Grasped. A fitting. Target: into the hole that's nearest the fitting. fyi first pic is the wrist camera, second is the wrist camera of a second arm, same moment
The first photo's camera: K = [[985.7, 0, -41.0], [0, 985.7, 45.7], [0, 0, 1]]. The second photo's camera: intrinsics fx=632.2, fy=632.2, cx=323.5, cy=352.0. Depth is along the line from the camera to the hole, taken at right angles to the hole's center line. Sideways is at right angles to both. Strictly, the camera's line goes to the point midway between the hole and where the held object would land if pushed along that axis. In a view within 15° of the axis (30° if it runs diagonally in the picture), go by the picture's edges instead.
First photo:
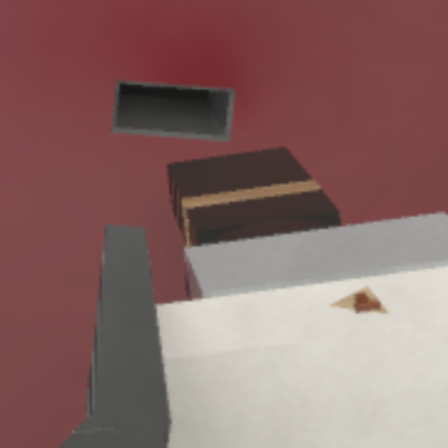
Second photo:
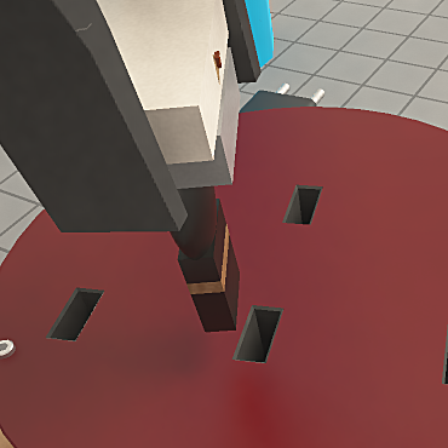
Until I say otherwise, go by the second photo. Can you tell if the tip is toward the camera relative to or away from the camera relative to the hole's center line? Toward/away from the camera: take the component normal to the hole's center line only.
Toward

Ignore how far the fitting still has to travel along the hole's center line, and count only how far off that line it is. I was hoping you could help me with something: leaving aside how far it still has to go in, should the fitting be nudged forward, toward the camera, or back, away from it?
back

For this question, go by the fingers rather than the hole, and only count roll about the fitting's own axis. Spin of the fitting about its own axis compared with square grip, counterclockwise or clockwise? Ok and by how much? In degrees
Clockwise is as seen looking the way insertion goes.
Counterclockwise, 12.6°

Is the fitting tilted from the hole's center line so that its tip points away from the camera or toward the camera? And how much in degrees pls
Away, 3.2°

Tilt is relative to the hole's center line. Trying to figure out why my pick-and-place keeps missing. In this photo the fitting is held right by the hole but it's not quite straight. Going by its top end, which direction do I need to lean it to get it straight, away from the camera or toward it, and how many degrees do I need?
Away from the camera, 3.2°

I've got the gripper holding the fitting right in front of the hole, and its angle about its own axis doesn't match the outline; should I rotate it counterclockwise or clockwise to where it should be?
Rotate it 12.6° clockwise.

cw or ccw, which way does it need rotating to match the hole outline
cw

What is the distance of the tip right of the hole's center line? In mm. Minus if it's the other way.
-7.0

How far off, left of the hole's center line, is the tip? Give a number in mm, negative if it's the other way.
7.0

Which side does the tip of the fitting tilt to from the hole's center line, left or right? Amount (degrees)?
Right, 1.5°

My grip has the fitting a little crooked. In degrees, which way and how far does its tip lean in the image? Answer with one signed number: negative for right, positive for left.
-1.5°
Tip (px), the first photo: (227, 176)
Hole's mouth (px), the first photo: (172, 111)
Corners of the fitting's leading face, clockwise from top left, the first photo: (168, 163), (281, 146), (286, 190), (173, 206)
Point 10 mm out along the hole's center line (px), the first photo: (179, 129)
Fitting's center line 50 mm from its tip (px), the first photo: (332, 349)
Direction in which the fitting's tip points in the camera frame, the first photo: [0.04, -0.24, 0.97]
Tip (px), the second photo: (223, 303)
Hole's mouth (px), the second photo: (258, 333)
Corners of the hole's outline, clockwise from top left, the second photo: (253, 307), (280, 309), (264, 361), (235, 357)
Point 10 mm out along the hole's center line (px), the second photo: (253, 308)
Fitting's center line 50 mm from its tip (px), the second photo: (167, 128)
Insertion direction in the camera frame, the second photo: [0.07, 0.63, 0.77]
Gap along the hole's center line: 18.3 mm
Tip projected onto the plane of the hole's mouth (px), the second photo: (236, 350)
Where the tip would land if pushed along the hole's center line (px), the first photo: (210, 138)

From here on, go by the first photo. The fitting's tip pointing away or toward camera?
toward

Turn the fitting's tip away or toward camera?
away

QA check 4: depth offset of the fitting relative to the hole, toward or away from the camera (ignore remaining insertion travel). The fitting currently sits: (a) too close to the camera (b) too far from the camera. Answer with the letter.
b

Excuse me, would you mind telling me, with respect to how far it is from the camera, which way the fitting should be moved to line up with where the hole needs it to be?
Nearer the camera
